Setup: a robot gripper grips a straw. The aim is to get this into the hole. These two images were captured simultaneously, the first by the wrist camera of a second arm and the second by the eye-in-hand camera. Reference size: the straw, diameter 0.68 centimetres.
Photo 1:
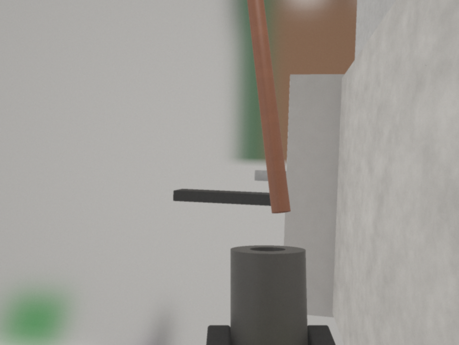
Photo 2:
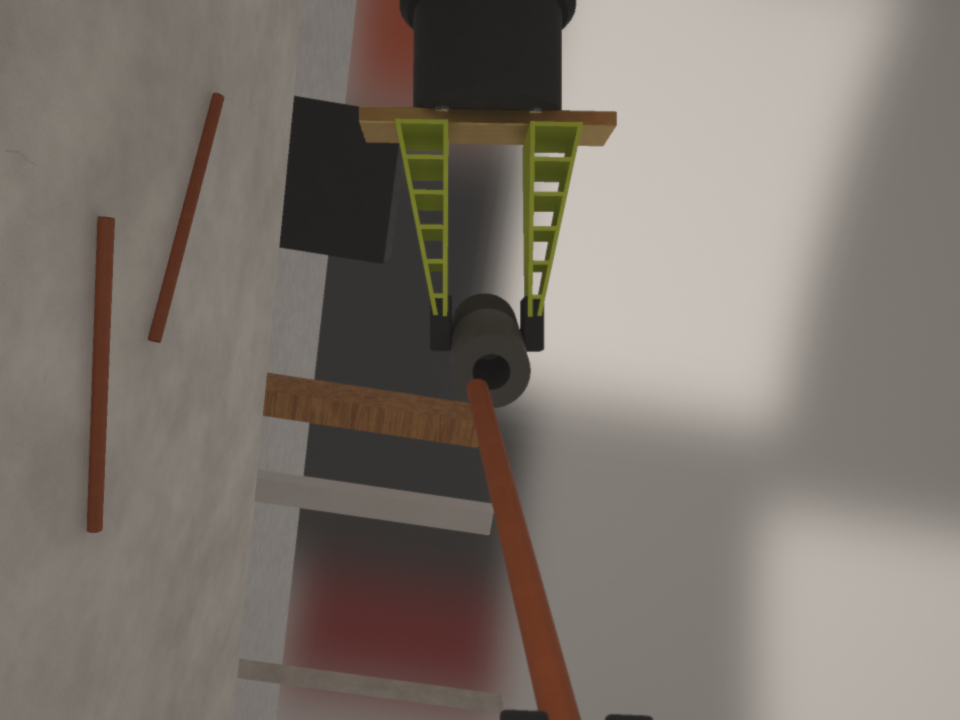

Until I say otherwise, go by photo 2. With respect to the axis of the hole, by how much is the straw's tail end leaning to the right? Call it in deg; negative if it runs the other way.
4
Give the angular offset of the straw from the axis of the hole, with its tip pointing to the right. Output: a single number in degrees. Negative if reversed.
-4
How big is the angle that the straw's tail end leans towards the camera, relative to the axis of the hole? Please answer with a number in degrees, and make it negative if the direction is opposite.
-7
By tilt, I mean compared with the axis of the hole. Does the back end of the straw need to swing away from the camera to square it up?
No
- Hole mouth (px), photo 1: [267, 249]
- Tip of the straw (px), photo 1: [281, 212]
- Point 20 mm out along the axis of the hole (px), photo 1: [266, 192]
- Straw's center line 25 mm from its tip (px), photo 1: [273, 145]
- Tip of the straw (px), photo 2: [477, 388]
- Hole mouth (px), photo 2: [491, 372]
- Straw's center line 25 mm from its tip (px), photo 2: [487, 430]
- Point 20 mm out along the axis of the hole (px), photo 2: [494, 395]
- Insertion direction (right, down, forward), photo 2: [-0.04, -0.33, 0.94]
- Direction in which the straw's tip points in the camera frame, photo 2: [-0.12, -0.44, 0.89]
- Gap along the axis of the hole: 12.9 mm
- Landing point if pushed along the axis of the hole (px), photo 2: [475, 373]
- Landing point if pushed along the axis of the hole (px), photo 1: [281, 248]
